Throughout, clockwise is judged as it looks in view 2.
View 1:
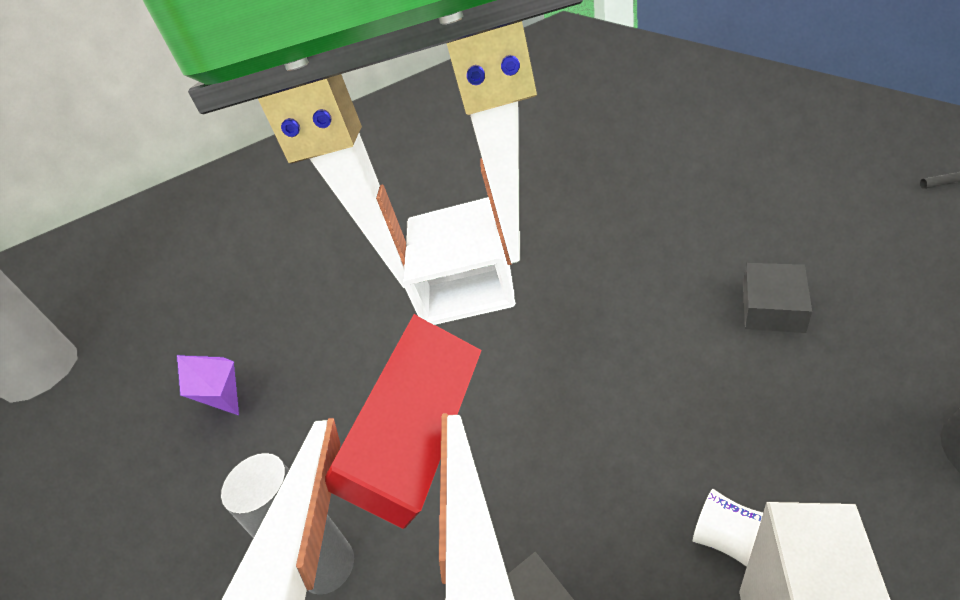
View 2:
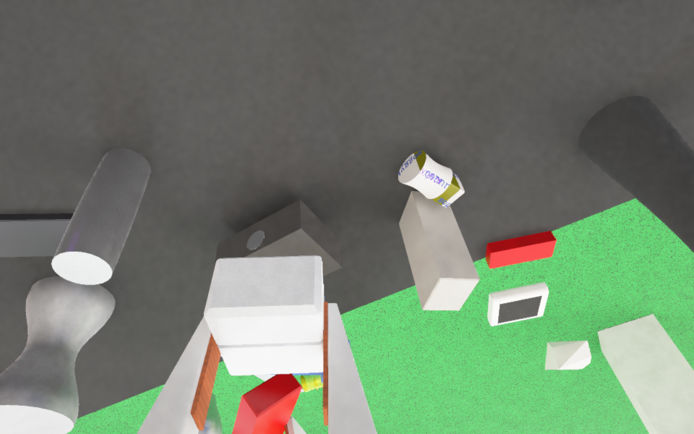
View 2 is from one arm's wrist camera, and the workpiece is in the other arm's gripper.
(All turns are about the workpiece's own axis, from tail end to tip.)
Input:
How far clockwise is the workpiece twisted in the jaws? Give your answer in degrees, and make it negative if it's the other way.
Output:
-27
